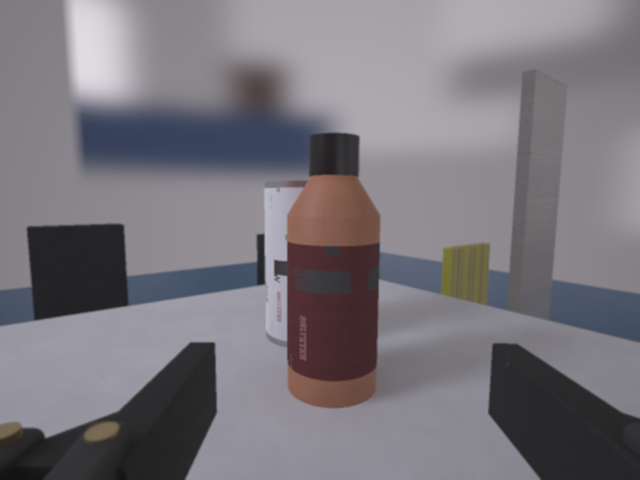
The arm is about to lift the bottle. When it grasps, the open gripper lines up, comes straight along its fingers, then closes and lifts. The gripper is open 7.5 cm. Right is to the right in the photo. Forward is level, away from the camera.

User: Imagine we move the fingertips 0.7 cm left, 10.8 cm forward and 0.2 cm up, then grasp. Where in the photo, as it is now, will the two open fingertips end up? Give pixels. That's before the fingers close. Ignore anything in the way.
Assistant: (257, 282) and (389, 282)

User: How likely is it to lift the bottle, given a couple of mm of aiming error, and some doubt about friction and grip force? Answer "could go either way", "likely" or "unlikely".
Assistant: likely
